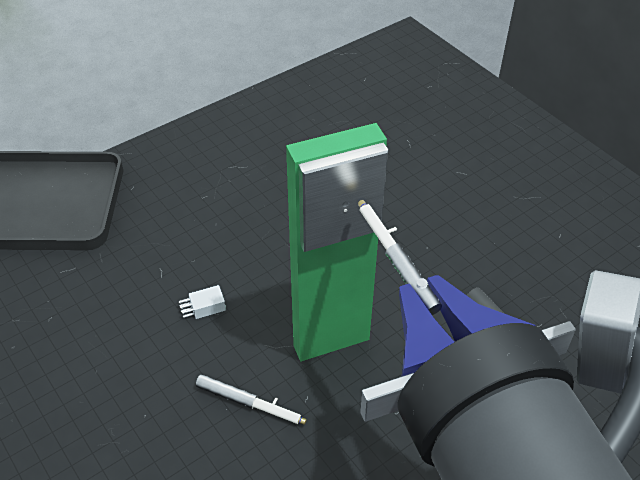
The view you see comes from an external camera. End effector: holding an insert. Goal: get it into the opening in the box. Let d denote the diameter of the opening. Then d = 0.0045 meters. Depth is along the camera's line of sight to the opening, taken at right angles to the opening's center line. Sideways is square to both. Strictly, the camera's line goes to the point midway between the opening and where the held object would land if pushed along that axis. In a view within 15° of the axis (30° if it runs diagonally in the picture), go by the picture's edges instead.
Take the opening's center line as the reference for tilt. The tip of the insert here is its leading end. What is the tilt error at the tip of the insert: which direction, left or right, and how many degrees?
Left, 4°
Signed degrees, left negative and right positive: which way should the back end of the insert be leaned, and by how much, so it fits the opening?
-4°
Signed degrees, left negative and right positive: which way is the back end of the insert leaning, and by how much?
+4°
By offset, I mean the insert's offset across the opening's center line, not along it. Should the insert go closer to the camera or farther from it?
Farther
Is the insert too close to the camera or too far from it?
Too close
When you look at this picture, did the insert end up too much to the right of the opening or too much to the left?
right
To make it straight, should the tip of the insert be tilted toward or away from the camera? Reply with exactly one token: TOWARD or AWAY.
AWAY
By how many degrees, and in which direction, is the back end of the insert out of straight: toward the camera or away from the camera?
4°, away from the camera
